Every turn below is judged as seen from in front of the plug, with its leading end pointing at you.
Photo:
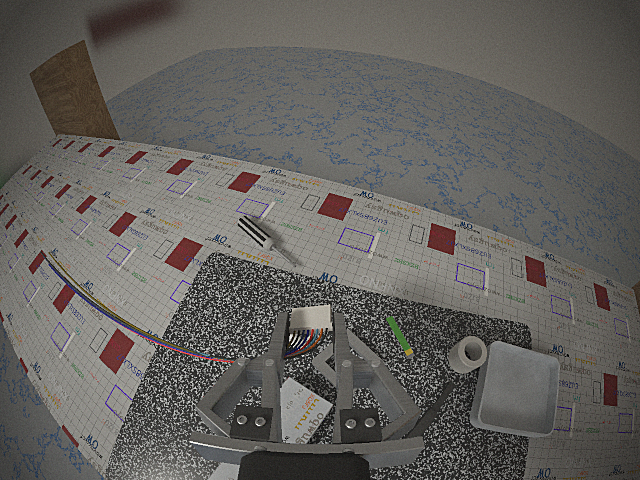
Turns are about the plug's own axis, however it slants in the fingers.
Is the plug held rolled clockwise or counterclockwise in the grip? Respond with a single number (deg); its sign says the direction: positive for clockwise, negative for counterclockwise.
9.3

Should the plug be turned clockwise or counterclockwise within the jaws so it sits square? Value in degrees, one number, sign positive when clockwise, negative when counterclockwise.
-9.3
